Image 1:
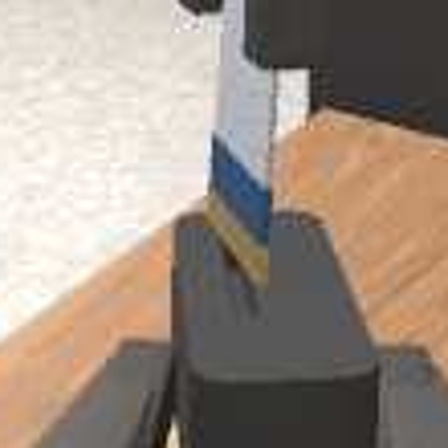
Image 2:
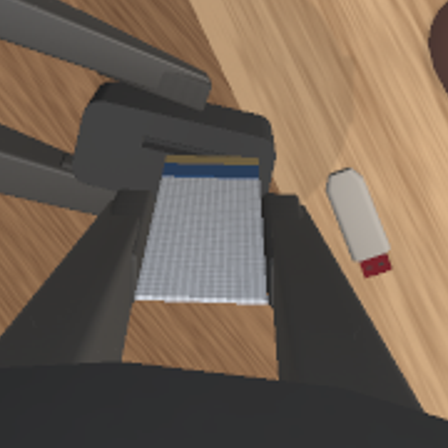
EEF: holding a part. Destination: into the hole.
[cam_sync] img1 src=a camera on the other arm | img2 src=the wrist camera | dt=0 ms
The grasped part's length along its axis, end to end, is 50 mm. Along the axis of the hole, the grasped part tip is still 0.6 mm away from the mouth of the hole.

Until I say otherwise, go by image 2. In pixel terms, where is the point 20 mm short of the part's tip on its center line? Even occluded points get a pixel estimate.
(208, 203)
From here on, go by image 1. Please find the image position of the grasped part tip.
(234, 248)
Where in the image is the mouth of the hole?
(239, 272)
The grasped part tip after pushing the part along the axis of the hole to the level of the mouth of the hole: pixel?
(234, 254)
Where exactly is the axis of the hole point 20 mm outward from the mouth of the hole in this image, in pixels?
(244, 86)
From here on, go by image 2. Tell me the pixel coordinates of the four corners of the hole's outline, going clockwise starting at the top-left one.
(143, 137), (237, 158), (235, 169), (141, 147)
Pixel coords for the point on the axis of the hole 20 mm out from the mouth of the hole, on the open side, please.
(183, 191)
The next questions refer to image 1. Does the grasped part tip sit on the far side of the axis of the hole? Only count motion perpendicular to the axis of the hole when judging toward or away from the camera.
Yes
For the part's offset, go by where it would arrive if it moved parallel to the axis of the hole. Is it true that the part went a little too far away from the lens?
Yes
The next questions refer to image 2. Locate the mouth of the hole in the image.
(189, 153)
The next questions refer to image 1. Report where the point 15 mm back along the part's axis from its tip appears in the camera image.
(244, 114)
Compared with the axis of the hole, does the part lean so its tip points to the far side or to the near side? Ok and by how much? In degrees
0 degrees
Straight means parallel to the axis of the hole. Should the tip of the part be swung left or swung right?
It should be swung right.
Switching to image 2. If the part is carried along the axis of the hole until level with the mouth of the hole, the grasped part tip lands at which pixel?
(212, 157)
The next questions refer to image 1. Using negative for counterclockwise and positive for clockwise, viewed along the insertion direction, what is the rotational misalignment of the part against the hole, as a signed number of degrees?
-12°
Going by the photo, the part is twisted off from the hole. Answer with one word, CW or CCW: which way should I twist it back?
CW
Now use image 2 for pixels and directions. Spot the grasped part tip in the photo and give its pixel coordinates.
(212, 158)
